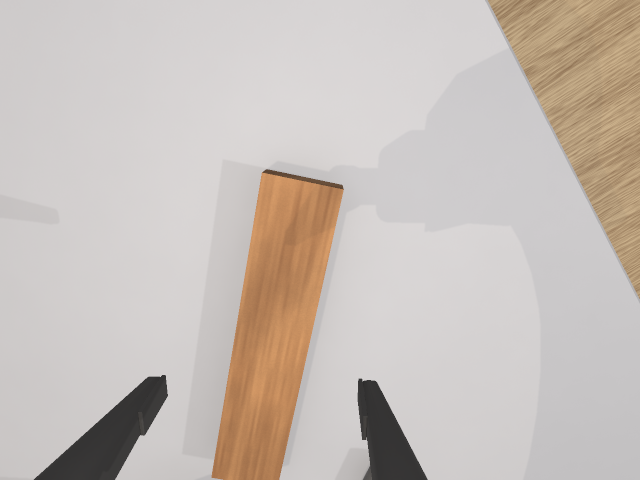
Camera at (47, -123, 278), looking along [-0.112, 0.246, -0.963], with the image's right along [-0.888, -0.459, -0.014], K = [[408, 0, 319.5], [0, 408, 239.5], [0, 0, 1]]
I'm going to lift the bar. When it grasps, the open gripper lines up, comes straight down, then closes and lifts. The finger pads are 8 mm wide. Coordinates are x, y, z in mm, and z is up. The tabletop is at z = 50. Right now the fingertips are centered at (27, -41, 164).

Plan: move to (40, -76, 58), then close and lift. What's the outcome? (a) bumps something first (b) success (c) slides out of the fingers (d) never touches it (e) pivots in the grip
b

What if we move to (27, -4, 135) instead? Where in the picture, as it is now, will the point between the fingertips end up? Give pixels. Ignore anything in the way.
(234, 412)

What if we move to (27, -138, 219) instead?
(503, 90)

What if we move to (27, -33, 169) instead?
(248, 416)

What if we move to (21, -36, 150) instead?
(277, 380)
